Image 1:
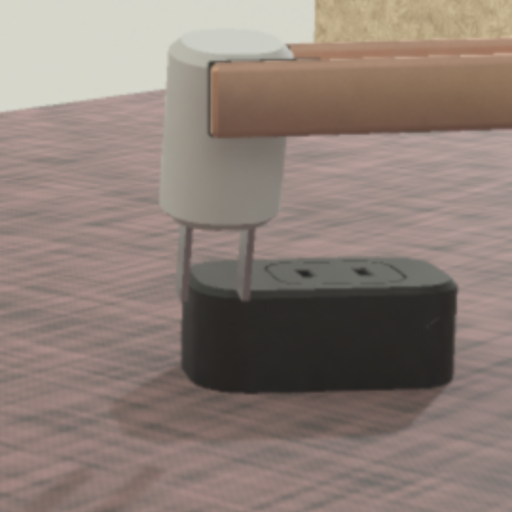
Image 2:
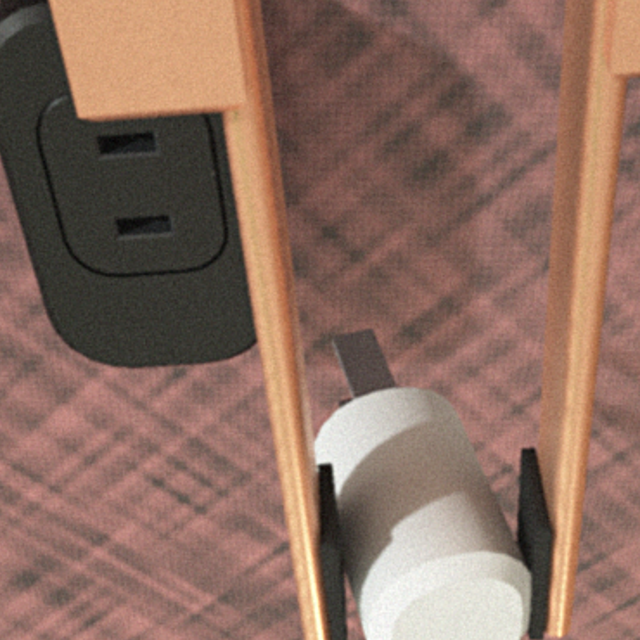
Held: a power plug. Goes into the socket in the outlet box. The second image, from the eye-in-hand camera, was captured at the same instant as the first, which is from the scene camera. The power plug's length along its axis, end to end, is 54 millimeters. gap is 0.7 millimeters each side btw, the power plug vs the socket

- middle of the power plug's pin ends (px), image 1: (211, 296)
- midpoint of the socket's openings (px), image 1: (334, 272)
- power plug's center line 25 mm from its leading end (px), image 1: (220, 182)
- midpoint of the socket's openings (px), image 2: (135, 187)
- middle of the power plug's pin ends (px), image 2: (354, 367)
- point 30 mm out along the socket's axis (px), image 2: (116, 325)
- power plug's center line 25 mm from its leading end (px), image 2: (396, 475)
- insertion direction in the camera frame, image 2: [-0.04, -0.73, 0.68]
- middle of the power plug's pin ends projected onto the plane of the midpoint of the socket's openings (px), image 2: (354, 360)
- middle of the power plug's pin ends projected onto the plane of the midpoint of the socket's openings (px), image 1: (211, 305)

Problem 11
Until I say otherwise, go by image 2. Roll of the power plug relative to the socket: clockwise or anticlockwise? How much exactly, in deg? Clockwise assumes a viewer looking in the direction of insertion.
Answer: 1° anticlockwise

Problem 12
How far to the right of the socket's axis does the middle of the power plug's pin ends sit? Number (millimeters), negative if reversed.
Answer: 32.2

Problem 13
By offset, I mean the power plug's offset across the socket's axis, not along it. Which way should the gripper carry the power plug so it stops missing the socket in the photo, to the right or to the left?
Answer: It should carry it to the left.

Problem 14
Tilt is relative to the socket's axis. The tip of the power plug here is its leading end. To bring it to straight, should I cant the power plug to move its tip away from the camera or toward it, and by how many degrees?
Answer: Tip toward the camera, 2°

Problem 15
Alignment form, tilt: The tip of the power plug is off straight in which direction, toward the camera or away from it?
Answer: The tip is off straight by 2° away from the camera.

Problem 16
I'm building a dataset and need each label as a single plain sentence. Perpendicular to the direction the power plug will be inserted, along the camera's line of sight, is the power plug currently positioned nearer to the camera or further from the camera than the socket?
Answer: It is positioned further from the camera.

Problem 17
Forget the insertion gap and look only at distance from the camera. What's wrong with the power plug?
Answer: Too far from the camera.

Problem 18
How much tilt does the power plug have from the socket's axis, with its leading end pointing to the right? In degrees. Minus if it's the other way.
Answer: -11

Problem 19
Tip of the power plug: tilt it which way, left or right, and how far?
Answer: 11° to the right

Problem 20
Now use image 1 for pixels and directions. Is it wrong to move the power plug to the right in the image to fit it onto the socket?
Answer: No

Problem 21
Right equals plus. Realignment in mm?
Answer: 25.6 mm
